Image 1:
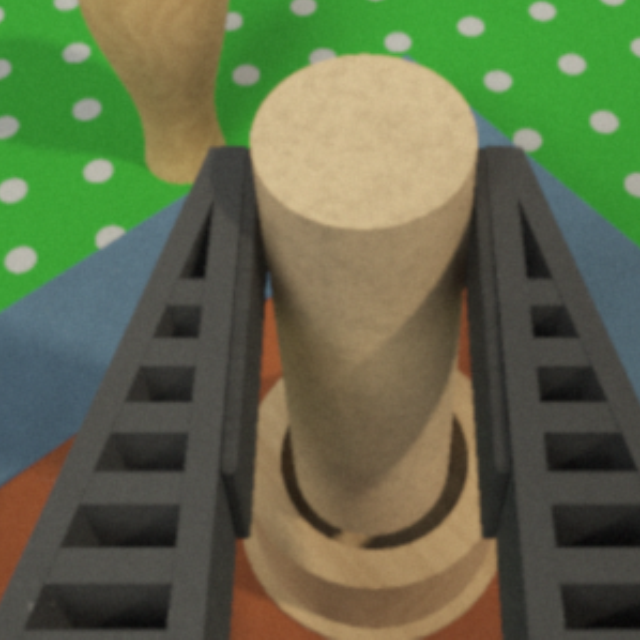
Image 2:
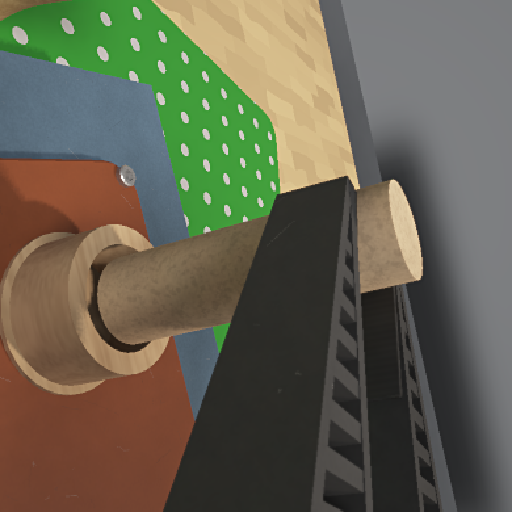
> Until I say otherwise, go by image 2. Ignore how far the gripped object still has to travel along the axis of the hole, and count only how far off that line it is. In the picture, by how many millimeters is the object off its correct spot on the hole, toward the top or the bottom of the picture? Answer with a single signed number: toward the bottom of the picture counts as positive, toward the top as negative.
+1 mm
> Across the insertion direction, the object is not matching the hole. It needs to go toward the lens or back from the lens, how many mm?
Back from the lens, 1 mm.
